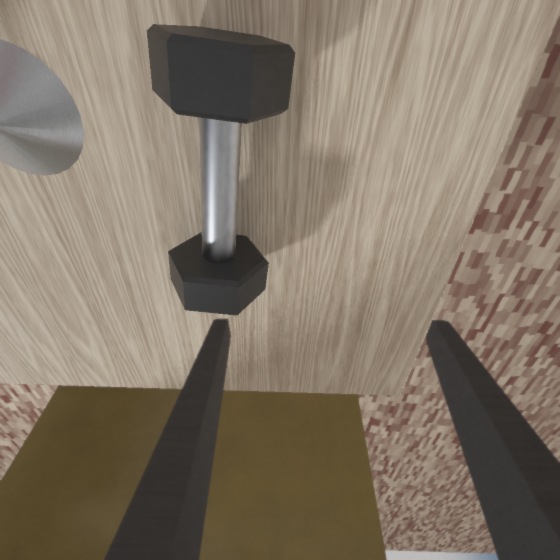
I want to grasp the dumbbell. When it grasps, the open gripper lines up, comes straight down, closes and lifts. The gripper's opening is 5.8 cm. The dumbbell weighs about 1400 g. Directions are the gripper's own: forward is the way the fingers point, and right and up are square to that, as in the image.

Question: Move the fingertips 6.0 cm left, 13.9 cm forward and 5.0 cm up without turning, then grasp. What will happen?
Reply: A finger hits the dumbbell on the way in.
